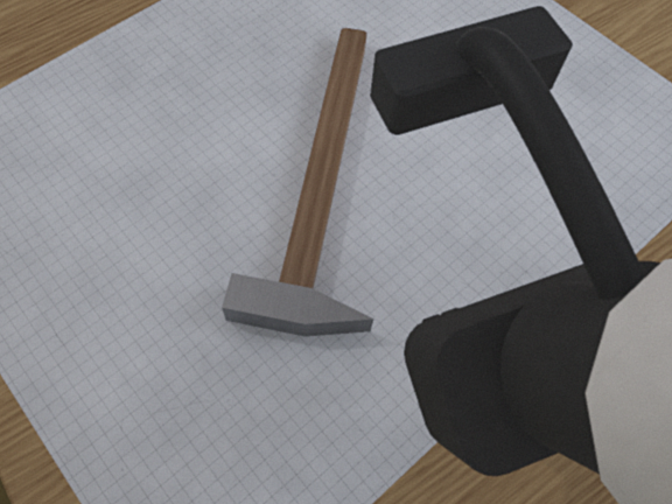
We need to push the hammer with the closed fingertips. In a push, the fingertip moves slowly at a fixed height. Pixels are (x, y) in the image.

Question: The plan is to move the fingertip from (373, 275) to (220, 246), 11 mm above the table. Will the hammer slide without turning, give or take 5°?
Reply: No.
